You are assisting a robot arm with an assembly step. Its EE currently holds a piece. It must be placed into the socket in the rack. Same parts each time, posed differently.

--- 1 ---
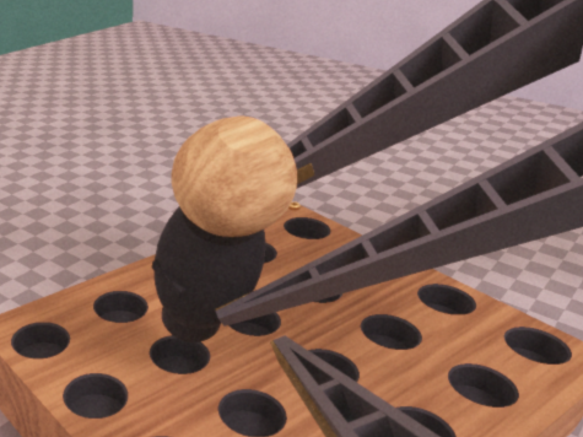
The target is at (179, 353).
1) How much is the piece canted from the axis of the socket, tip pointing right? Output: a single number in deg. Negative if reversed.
-6

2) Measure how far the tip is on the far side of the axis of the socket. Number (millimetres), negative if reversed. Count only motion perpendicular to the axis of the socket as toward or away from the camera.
-7.0
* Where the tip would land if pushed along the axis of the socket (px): (185, 366)

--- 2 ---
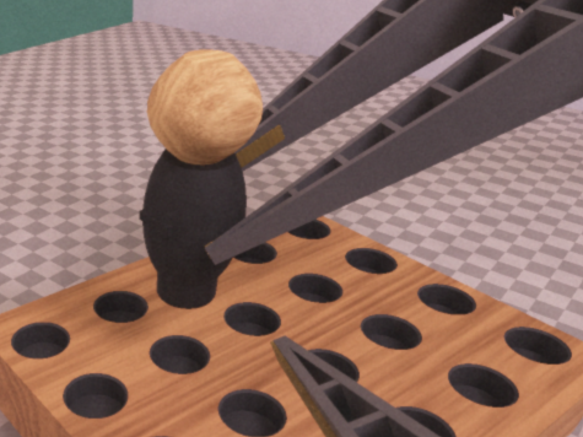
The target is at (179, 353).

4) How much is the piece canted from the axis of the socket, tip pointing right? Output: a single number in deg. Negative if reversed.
0

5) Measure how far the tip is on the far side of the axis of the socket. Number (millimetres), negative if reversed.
0.0
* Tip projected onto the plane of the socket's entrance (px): (179, 353)

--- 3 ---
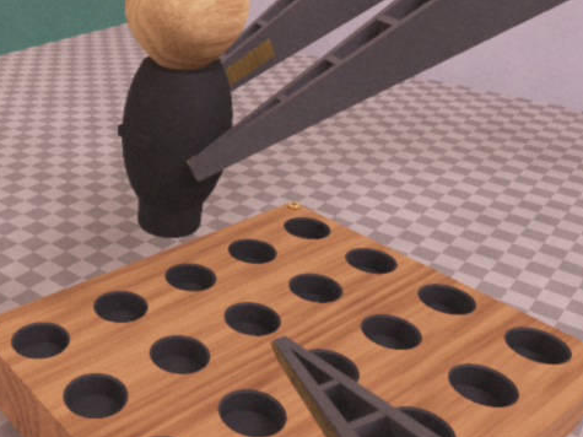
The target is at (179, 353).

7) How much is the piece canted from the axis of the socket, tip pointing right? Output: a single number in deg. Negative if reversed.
-1

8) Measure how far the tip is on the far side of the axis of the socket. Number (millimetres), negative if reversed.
2.6
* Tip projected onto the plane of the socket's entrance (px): (159, 348)

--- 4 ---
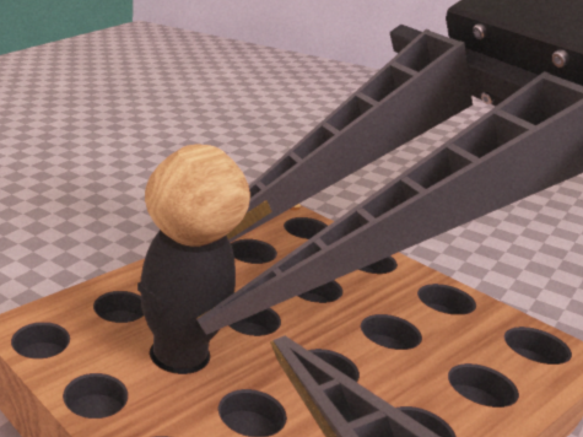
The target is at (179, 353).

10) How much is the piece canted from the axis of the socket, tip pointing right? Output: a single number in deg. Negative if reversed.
0

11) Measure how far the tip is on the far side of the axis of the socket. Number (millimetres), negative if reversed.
0.0
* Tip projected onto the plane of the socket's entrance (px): (179, 353)

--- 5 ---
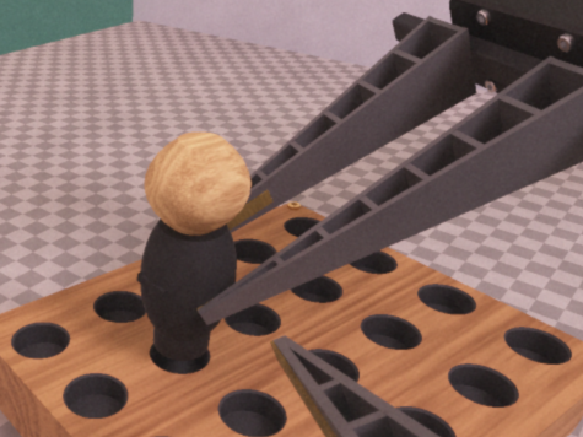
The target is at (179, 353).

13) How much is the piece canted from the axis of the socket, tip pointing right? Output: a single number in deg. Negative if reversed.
0

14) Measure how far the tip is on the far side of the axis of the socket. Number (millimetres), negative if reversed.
-0.1
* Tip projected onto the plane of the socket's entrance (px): (179, 354)

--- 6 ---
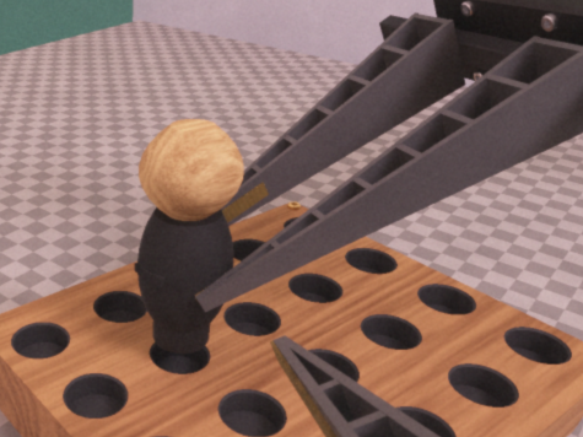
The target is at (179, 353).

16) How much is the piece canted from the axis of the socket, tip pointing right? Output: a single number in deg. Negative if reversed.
2

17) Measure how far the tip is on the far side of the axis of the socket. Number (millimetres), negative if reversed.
-0.1
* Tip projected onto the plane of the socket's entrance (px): (179, 354)

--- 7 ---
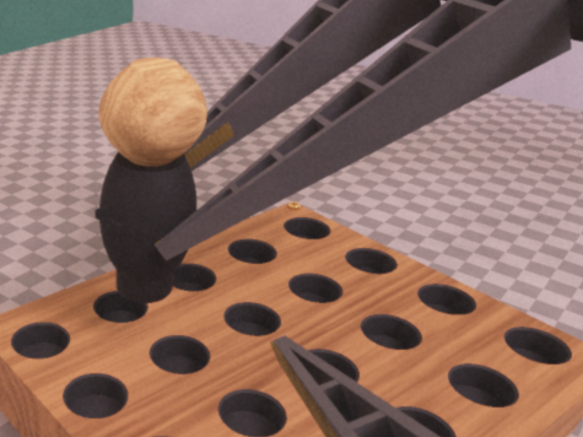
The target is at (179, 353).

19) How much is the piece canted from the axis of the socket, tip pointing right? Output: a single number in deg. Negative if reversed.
0

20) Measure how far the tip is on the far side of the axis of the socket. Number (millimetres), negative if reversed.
8.3
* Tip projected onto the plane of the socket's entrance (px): (141, 337)

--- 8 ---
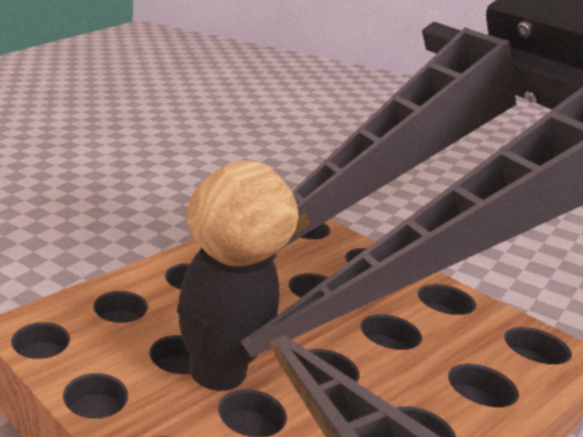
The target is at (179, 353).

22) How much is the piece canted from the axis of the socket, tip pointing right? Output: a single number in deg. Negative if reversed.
0

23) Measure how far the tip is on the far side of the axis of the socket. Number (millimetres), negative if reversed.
-8.9
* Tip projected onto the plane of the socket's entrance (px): (217, 373)
